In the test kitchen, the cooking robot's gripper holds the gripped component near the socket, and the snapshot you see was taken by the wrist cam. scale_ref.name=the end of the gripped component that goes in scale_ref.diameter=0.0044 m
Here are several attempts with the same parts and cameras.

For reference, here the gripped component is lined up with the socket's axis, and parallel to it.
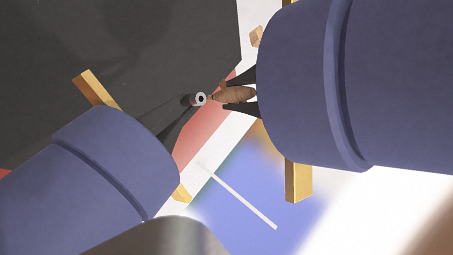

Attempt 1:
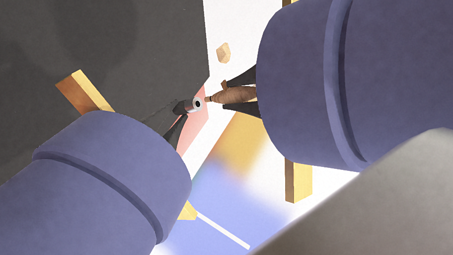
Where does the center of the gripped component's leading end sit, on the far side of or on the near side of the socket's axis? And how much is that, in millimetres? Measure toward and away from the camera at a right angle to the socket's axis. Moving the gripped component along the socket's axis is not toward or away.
Far side, 4.3 mm

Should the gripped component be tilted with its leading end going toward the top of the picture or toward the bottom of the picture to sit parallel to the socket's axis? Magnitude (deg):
Down, 4 degrees
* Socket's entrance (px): (197, 103)
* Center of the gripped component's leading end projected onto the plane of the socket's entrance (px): (201, 100)
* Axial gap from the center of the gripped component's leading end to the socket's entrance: 5.3 mm

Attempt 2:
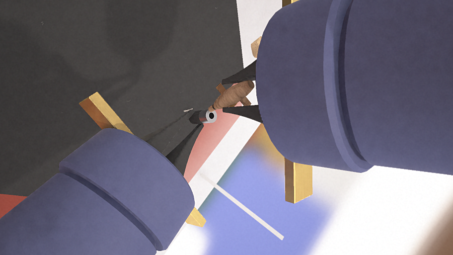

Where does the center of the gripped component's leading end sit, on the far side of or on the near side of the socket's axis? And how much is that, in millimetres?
Near side, 1.0 mm

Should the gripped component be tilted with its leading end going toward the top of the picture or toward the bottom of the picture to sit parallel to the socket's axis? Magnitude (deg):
Up, 16 degrees
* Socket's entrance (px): (211, 115)
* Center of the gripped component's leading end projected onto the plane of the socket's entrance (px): (209, 109)
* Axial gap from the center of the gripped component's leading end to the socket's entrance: 1.1 mm

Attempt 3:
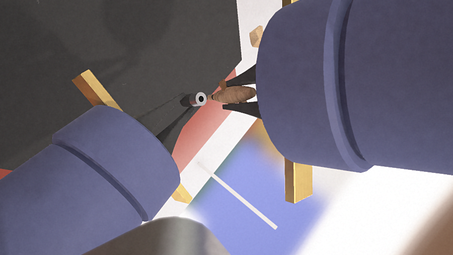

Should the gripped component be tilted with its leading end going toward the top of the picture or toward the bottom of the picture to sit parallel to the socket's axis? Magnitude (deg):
0 degrees
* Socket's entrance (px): (201, 98)
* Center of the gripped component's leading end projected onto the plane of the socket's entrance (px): (201, 98)
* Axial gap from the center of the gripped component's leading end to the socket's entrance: 10.7 mm

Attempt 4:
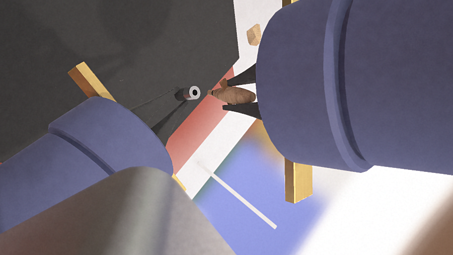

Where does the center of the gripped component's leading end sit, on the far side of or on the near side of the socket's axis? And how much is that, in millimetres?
Far side, 0.7 mm

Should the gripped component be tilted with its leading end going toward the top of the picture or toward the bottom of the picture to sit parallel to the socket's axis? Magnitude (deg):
Down, 9 degrees
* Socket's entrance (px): (194, 92)
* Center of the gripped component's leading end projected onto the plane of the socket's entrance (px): (195, 94)
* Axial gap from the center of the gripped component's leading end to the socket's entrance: 18.0 mm

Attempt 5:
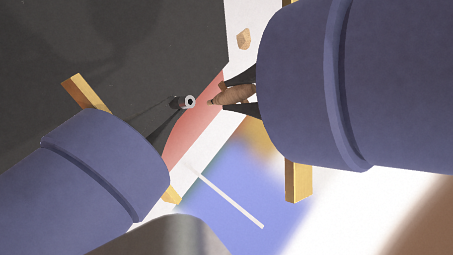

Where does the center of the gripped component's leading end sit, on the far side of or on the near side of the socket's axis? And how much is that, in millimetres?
Far side, 2.0 mm

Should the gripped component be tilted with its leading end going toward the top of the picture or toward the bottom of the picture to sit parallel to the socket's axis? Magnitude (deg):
Up, 9 degrees
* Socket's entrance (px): (190, 101)
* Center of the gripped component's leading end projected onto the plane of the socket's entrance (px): (192, 104)
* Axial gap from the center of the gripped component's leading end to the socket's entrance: 20.4 mm

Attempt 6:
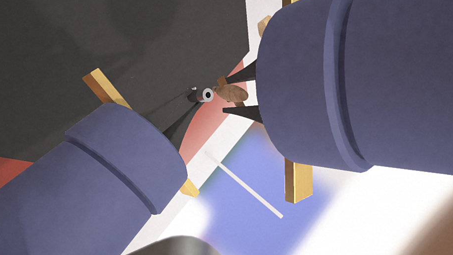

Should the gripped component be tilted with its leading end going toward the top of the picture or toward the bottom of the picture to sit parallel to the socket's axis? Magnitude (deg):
Down, 8 degrees
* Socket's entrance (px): (208, 95)
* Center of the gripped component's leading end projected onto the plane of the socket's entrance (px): (207, 89)
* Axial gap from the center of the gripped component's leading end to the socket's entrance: 8.8 mm

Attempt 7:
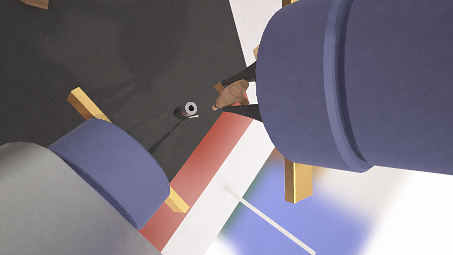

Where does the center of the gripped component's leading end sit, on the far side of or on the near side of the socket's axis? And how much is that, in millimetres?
Far side, 7.0 mm

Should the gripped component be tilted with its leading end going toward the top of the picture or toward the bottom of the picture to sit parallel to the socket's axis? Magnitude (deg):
Up, 10 degrees
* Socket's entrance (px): (191, 108)
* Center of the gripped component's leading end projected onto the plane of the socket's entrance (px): (200, 112)
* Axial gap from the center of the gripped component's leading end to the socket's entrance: 21.6 mm
